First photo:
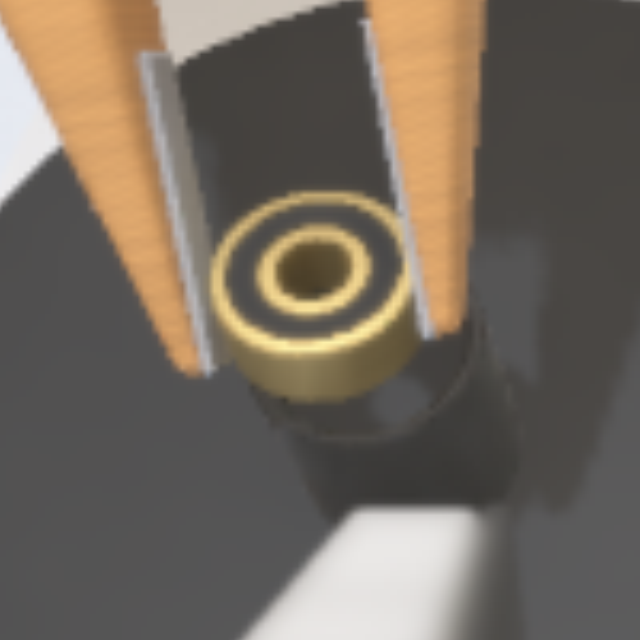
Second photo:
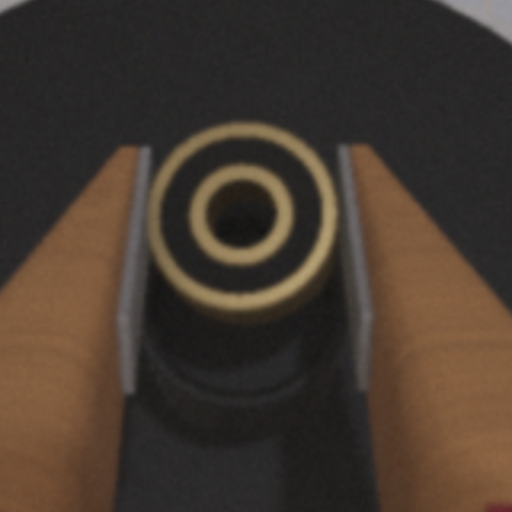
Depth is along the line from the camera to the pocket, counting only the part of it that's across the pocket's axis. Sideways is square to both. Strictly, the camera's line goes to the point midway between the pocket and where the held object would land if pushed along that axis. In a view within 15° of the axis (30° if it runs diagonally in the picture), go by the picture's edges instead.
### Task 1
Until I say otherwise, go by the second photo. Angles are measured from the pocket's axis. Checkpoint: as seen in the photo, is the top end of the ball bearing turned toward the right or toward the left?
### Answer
left

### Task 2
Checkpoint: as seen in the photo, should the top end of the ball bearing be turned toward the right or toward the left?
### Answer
right

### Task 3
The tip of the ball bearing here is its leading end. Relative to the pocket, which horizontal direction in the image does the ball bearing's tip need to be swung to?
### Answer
Left

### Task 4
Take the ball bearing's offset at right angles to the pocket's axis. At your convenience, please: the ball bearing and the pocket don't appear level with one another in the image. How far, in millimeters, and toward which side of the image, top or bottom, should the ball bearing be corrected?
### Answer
Toward the bottom, 4.2 mm

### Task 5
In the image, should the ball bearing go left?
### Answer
Yes

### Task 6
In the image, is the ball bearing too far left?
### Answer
No

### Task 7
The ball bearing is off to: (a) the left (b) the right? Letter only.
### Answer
b
